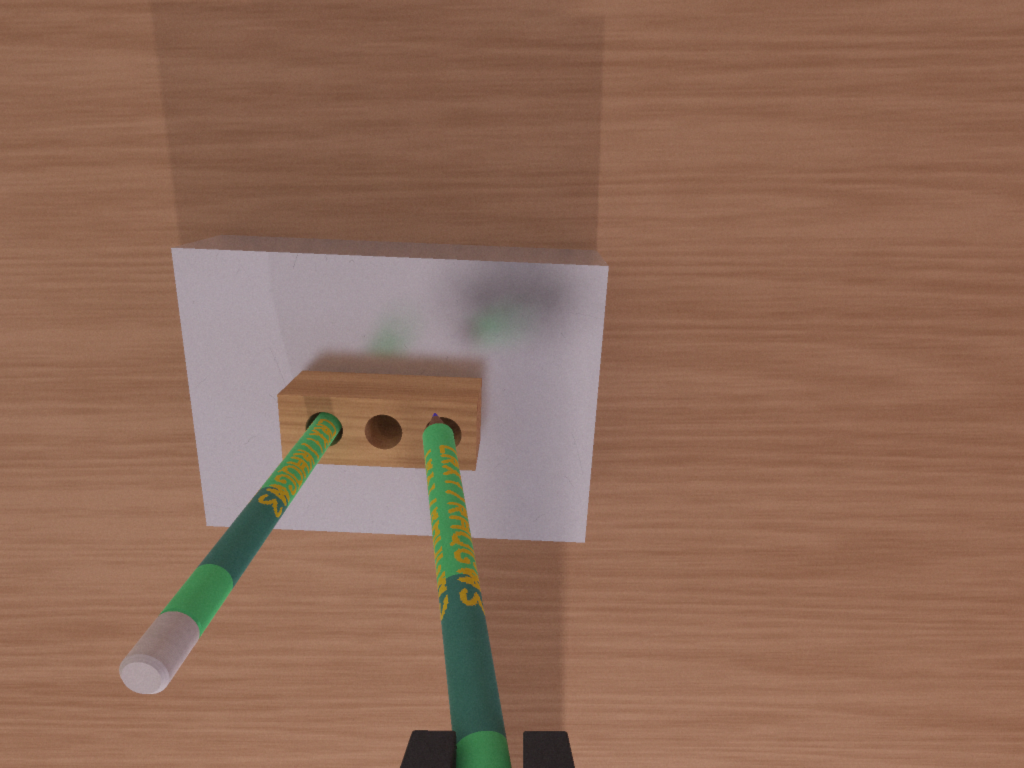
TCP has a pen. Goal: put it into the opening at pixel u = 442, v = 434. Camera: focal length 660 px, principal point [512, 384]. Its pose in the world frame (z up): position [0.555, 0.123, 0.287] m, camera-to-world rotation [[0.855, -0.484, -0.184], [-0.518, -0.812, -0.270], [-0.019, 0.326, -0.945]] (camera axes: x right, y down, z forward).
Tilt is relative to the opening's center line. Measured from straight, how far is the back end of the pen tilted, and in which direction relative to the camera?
6°, away from the camera
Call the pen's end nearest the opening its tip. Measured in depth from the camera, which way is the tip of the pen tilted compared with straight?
Toward the camera
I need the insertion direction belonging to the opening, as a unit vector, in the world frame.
[0.00, 0.00, -1.00]
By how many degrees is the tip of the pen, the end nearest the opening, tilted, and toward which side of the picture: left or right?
14° to the left
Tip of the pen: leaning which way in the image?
Left
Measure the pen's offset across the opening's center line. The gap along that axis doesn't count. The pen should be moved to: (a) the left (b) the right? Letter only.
b
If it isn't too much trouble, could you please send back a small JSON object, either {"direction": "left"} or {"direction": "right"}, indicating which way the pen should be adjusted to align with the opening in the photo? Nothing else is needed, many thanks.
{"direction": "right"}
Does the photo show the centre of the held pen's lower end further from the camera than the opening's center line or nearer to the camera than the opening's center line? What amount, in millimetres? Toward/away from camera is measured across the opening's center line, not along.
14.8 mm nearer
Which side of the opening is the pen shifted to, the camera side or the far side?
The camera side, 14.8 mm.
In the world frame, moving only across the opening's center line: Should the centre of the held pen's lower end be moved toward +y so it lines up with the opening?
no
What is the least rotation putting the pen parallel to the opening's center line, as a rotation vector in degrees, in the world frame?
[-14, -4, 0]
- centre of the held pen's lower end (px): [435, 414]
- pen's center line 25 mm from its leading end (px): [441, 459]
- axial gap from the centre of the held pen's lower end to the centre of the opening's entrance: 19.2 mm
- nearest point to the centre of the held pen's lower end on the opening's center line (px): [435, 457]
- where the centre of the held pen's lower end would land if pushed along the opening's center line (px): [442, 393]
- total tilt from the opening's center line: 15°
